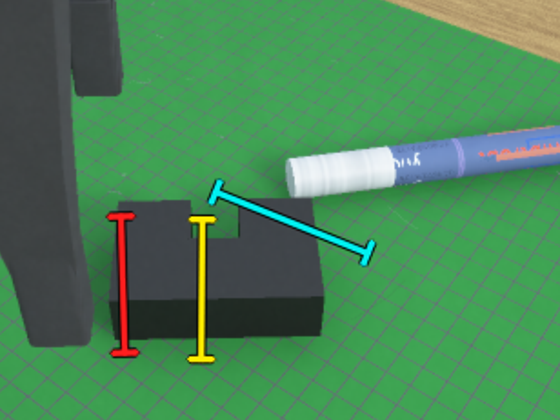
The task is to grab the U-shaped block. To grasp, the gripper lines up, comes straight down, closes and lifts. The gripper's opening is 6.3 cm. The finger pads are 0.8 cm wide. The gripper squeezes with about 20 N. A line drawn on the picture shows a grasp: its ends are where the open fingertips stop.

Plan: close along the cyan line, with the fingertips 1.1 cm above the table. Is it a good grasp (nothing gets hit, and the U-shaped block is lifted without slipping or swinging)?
No.
